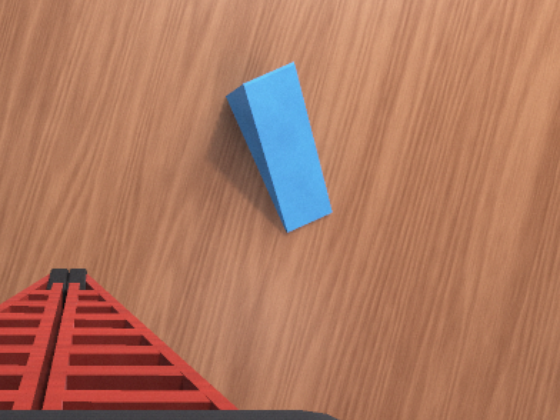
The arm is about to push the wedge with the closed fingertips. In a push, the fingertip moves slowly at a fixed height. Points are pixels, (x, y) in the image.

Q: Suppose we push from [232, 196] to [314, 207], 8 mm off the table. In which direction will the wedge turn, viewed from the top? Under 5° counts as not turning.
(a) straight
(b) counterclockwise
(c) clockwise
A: b
